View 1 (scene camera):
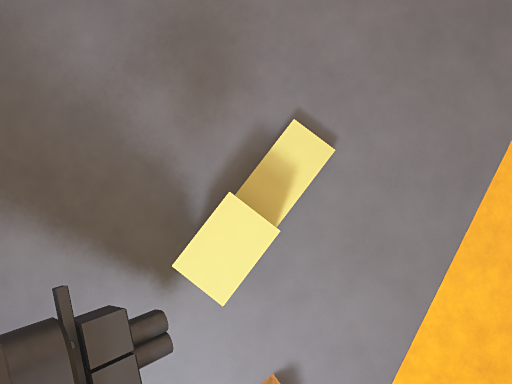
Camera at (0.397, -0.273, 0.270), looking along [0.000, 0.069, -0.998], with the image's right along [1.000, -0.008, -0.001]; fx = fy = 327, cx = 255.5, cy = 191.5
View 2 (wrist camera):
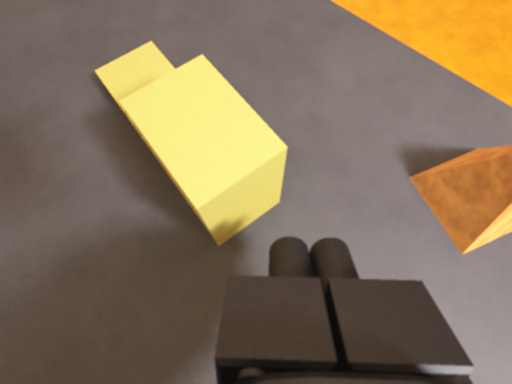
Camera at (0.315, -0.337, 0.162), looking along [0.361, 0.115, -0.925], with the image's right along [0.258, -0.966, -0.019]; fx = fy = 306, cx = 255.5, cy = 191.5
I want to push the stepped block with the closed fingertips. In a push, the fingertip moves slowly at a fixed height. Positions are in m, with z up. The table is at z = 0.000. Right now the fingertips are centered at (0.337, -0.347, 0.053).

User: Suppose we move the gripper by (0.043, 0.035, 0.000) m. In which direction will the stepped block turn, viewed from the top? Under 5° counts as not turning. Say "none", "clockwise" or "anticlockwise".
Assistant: anticlockwise

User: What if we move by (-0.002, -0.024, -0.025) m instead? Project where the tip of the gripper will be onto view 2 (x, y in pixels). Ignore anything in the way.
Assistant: (356, 293)

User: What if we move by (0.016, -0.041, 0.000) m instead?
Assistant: (429, 246)

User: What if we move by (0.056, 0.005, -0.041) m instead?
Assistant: (309, 170)

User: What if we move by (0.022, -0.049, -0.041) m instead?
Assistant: (406, 257)

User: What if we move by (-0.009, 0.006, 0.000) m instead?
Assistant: (286, 283)

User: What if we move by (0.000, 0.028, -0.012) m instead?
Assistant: (234, 249)

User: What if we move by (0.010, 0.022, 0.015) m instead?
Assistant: (252, 205)
